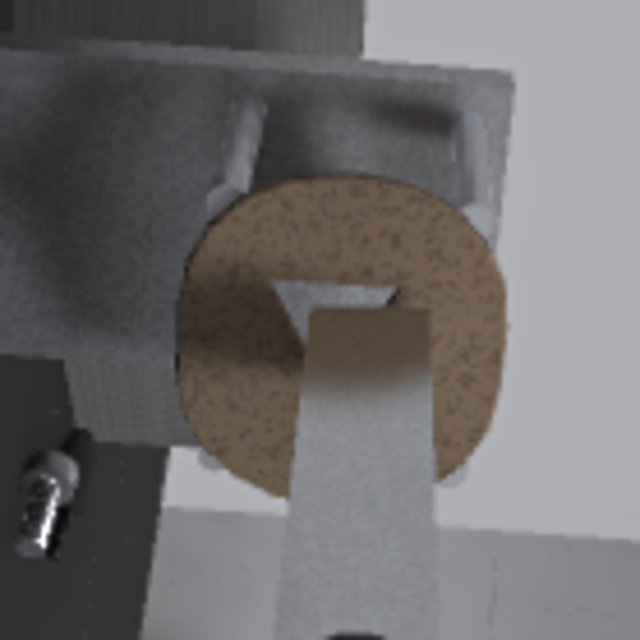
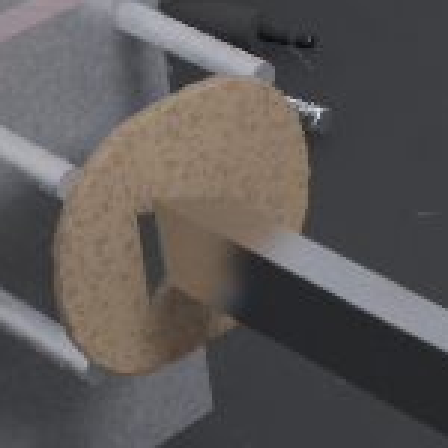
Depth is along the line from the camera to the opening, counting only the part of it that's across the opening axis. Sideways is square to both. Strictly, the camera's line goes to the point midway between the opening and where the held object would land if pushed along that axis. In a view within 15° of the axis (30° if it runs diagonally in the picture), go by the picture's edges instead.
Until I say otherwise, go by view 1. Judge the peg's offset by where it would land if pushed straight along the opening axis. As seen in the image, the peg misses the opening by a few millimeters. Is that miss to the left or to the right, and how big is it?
To the right, 5.2 mm
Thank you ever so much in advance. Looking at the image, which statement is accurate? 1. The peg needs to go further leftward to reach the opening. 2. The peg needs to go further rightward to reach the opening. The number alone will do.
1
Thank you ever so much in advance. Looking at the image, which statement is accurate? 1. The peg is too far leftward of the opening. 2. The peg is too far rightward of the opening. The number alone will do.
2
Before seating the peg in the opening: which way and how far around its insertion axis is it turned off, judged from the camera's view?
counterclockwise 3°
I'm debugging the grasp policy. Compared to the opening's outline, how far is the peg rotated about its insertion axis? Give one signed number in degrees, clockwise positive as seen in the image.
-3°
